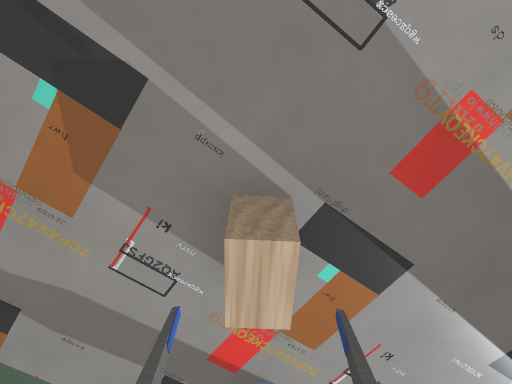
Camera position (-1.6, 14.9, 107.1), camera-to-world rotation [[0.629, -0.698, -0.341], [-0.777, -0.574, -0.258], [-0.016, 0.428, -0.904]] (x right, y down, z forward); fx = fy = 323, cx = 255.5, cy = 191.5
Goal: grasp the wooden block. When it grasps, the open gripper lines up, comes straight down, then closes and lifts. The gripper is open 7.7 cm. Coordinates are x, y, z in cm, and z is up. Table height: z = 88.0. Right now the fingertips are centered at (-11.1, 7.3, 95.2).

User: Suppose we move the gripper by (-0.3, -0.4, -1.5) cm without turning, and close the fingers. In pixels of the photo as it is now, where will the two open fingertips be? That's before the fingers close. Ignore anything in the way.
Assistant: (190, 297) and (331, 299)

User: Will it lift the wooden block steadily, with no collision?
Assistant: No
